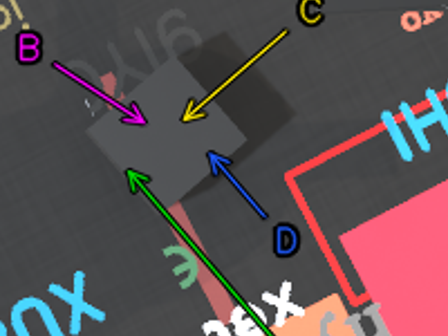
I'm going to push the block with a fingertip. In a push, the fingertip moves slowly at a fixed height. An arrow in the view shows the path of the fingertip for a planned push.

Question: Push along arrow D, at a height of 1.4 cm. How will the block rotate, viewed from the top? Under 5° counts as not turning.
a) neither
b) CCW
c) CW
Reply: b
